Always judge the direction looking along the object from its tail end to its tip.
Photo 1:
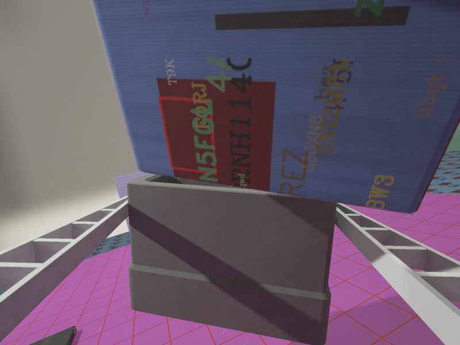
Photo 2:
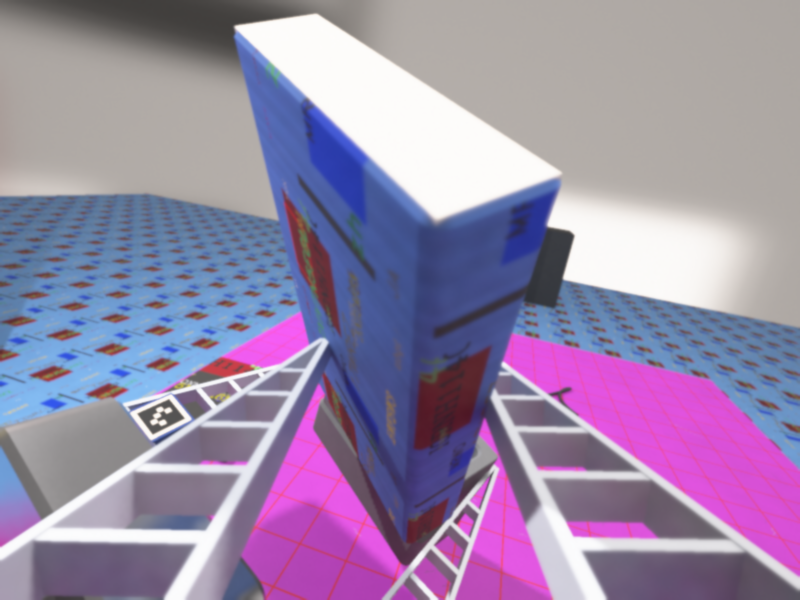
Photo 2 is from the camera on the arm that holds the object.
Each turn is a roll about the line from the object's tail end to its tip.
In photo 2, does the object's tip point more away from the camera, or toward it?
Away

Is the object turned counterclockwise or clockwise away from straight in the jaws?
Counterclockwise

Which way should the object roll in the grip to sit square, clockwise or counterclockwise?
Clockwise
